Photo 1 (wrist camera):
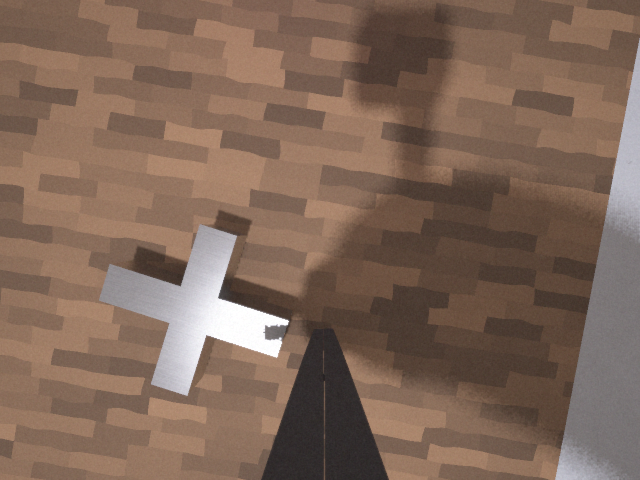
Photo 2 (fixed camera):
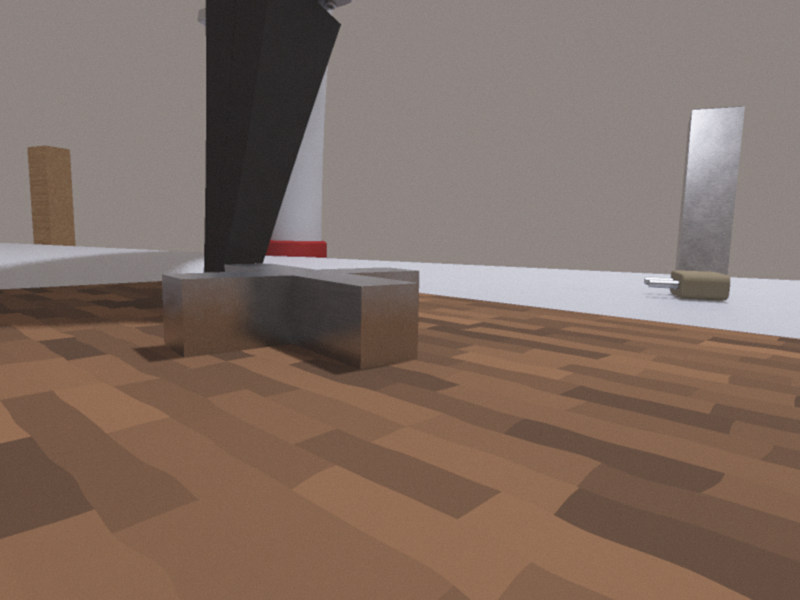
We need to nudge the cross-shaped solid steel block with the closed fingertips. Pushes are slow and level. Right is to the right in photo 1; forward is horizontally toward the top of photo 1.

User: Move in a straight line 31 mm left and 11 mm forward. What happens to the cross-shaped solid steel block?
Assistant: It slides along with almost no turn.

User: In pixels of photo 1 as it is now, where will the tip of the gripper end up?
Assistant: (260, 321)

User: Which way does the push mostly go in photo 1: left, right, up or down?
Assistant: left

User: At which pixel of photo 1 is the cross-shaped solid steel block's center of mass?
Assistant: (201, 305)

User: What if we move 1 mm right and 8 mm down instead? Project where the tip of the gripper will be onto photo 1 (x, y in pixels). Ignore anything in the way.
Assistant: (325, 338)

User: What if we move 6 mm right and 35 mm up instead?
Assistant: (339, 375)

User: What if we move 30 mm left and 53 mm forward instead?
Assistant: (262, 236)

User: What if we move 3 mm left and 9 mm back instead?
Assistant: (317, 361)
